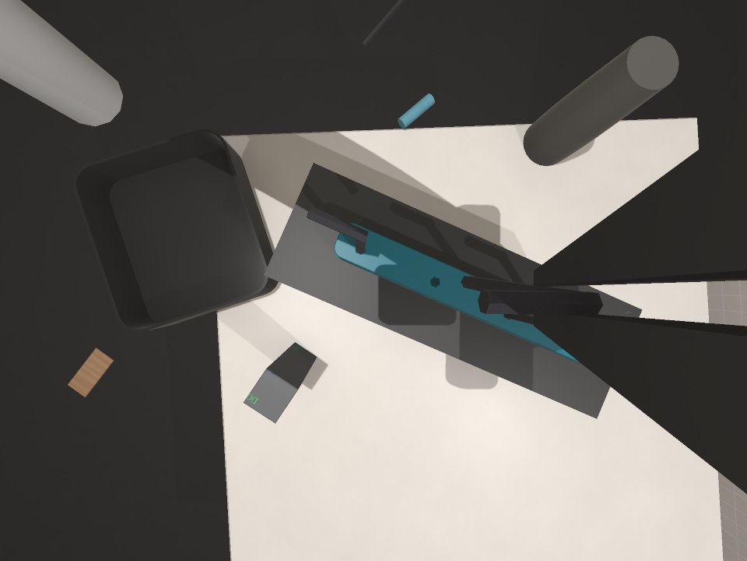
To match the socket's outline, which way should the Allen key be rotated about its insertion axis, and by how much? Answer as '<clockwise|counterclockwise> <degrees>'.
clockwise 22.1

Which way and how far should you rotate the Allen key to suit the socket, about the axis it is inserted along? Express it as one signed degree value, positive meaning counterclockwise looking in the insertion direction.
-22.1°

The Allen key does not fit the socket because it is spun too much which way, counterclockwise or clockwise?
counterclockwise

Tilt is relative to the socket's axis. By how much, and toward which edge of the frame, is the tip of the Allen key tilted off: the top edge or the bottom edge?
4.2° toward the top edge

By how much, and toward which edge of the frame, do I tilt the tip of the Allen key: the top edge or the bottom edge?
4.2° toward the bottom edge

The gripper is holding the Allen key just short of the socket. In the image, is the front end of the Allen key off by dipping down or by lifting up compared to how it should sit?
up

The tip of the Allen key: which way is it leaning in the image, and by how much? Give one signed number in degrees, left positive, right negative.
3.9°

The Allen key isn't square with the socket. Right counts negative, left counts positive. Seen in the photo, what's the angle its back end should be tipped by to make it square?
3.9°
